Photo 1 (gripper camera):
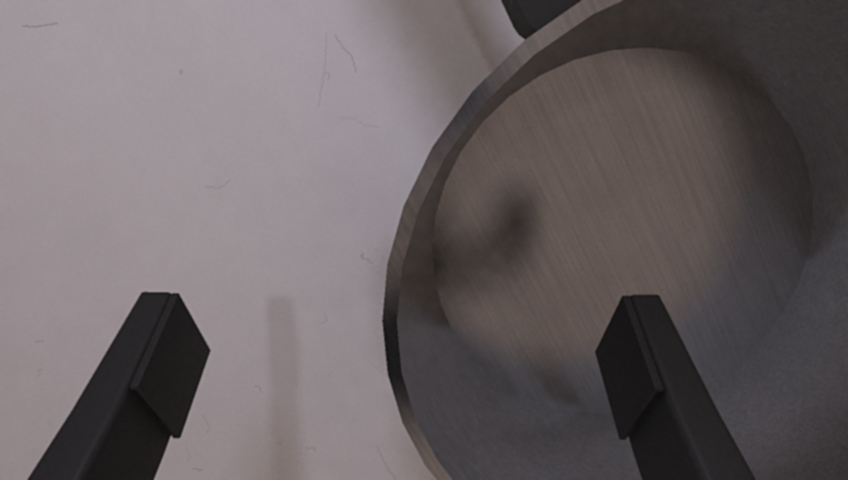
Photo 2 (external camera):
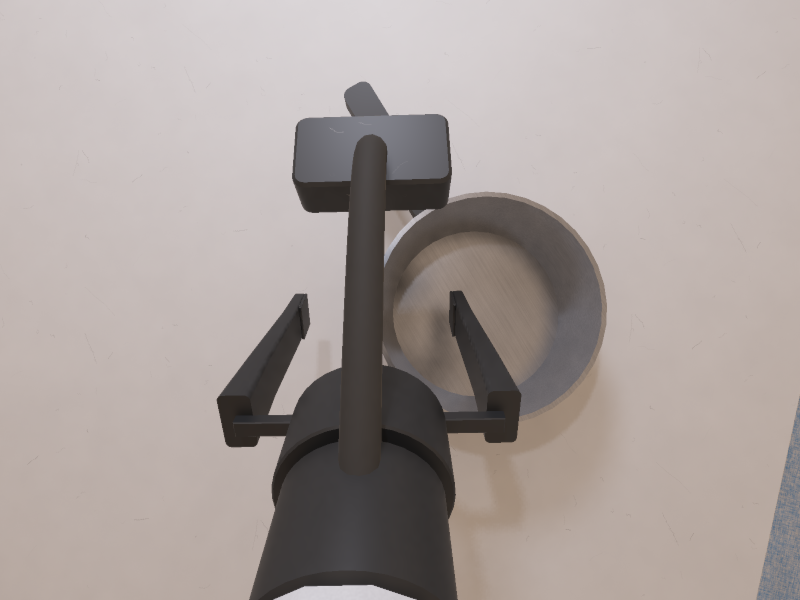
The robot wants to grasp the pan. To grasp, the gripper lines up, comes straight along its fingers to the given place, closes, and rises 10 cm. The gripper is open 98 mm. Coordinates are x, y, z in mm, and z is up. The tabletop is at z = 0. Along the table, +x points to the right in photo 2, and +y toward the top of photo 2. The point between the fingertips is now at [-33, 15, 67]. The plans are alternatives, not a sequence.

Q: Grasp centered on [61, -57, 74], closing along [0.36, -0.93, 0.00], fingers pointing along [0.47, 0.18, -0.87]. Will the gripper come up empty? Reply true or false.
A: true

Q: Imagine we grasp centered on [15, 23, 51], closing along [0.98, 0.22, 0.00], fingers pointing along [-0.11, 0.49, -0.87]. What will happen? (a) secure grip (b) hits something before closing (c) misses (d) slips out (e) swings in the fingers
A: b

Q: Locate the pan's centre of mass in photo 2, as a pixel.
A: [475, 304]
